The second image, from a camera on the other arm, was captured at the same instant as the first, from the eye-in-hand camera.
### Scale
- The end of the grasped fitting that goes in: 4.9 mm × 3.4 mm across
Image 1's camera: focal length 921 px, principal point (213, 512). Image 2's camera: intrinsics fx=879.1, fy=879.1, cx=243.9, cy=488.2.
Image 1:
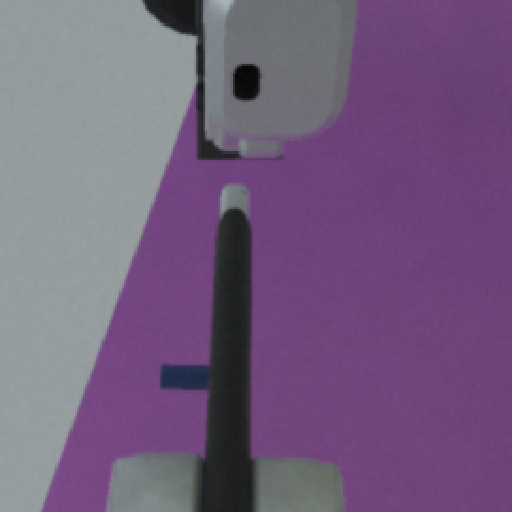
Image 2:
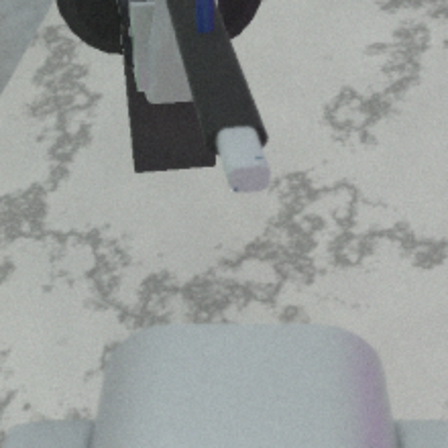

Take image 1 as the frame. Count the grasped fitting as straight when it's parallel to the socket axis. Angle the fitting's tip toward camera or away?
toward

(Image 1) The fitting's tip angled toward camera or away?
away

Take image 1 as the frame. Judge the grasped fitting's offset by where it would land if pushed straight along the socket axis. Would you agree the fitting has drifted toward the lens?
Yes

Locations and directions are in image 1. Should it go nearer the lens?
No

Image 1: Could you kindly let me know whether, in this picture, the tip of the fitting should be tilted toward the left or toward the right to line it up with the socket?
The tip should be tilted toward the left.

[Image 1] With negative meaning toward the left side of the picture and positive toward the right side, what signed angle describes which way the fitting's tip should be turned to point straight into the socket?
-2°
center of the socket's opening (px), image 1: (246, 82)
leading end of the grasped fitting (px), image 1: (234, 202)
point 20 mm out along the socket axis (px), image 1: (253, 166)
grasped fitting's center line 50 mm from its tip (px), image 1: (226, 475)
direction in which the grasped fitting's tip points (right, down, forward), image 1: [0.03, -0.71, 0.70]
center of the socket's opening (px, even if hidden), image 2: (268, 358)
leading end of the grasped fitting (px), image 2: (249, 179)
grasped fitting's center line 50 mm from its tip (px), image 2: (192, 6)
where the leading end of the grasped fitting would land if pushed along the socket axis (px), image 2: (251, 333)
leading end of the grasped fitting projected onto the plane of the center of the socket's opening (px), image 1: (226, 71)

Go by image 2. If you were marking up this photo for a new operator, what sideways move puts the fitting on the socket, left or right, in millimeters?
Right, 1.6 mm

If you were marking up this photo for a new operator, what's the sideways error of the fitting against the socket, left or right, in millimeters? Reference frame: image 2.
Left, 1.6 mm
